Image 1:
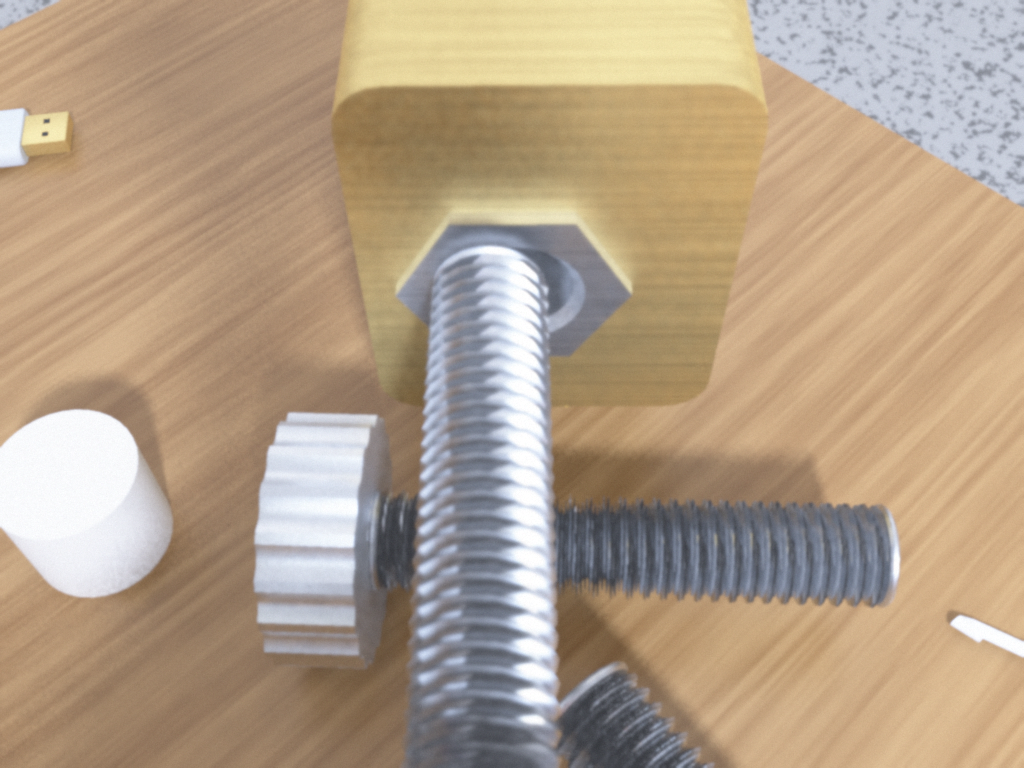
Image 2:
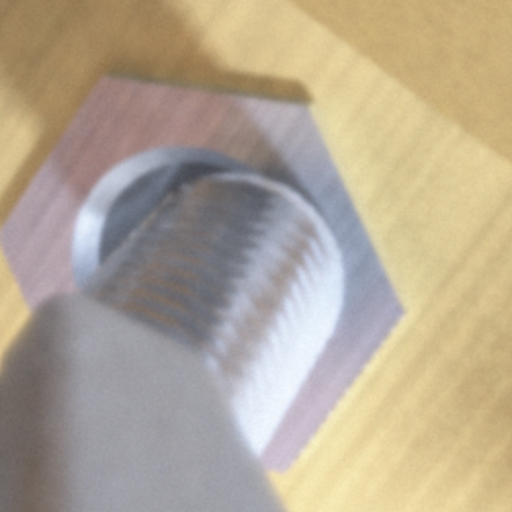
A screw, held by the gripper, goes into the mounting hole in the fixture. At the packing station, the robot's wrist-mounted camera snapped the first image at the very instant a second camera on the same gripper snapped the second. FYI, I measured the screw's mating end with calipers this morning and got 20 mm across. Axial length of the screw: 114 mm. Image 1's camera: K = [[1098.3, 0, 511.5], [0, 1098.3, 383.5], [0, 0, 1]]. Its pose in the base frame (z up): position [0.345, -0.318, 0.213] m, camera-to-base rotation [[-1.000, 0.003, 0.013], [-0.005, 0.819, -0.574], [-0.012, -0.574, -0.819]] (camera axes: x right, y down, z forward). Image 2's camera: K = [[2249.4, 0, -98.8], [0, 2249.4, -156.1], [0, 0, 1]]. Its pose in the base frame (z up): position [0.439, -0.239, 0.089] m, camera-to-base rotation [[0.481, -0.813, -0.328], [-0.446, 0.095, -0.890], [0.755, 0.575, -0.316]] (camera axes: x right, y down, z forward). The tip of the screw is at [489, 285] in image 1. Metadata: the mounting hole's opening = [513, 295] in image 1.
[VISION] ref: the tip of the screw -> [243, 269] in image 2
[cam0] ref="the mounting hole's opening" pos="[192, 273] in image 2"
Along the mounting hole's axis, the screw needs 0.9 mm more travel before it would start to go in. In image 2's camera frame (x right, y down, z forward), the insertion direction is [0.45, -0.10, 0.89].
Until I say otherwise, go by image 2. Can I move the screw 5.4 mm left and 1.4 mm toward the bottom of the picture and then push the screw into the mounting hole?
Not yet. Tilt the screw's back end 4 deg left and 3 deg toward the top of the picture, pivoting on its tip. Then make that move, and slide it straight in.
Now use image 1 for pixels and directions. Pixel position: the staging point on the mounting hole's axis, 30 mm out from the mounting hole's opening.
[512, 441]
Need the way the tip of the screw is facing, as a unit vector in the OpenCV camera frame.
[0.00, -0.77, 0.64]
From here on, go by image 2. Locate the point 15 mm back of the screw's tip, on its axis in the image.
[201, 324]
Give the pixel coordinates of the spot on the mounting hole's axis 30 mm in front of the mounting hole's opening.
[73, 367]
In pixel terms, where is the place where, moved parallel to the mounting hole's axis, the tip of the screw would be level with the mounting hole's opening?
[246, 266]
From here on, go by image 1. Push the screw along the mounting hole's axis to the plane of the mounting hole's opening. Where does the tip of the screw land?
[489, 281]
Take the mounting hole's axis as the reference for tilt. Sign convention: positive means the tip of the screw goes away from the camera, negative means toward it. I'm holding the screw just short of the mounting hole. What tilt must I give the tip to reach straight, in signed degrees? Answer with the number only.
-5
